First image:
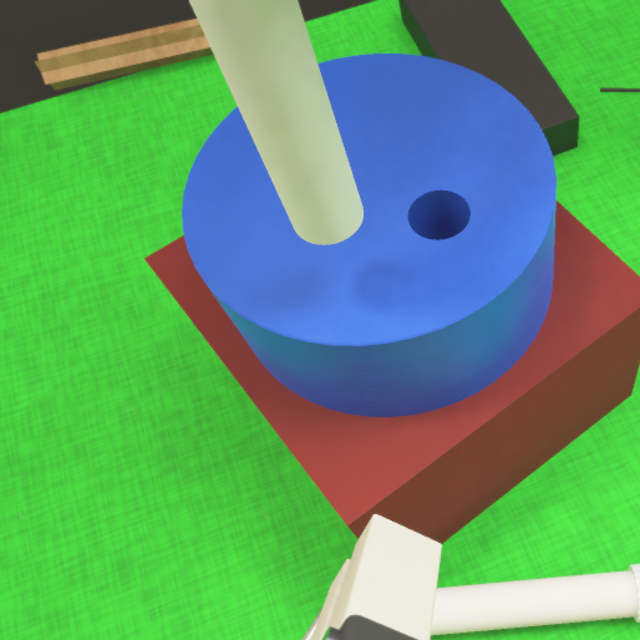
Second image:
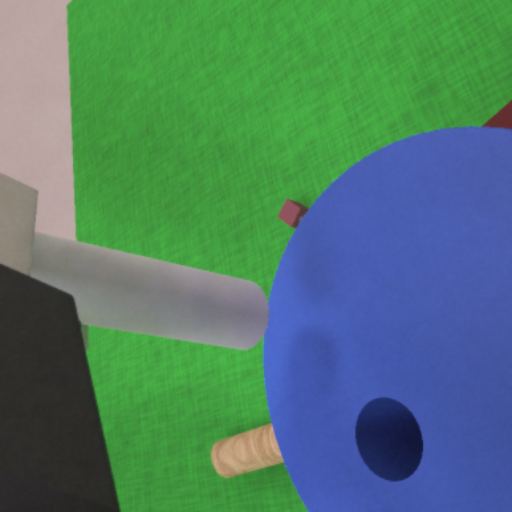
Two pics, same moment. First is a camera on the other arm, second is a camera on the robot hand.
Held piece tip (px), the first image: (329, 218)
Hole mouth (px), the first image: (439, 214)
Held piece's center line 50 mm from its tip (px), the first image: (256, 30)
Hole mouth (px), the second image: (387, 438)
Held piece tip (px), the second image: (246, 315)
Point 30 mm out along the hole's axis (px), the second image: (302, 431)
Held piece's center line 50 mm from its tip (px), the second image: (84, 283)
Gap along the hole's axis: 26.8 mm
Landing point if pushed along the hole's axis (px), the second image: (315, 328)
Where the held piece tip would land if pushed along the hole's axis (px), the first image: (354, 284)
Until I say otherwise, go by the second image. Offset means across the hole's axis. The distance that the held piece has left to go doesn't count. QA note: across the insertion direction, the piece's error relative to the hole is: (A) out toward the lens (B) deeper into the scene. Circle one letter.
B
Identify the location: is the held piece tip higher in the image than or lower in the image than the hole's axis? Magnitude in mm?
Higher, 23.9 mm
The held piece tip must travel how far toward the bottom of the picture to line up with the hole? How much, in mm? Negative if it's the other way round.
23.9
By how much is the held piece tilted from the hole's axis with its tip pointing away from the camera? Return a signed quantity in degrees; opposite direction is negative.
0.0
